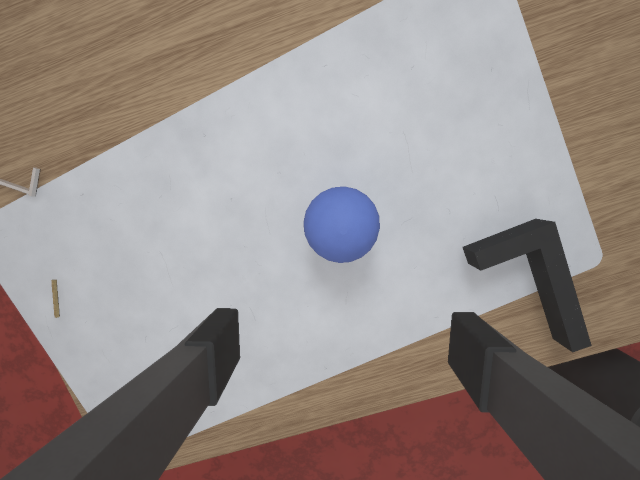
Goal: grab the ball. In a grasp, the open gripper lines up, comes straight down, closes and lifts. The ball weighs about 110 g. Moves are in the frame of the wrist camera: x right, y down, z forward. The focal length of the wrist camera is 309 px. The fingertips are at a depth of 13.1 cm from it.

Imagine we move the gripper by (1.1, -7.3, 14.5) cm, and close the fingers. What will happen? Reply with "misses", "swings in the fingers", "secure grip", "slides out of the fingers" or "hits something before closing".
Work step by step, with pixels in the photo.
Open fingertips: (293, 204) and (393, 204)
Their height above the table: 4.1 cm
Way in: clear.
The fingers overlap it by 2.8 cm from their tips.
Width at the pads: 6.5 cm
Once gripped, the pads press on it about 15° from head-on.
Weight: about 110 g
Center of mass: (341, 224), 1.9 cm horizontally from the middle of where it's gripped
The pads can hold that.
Answer: secure grip
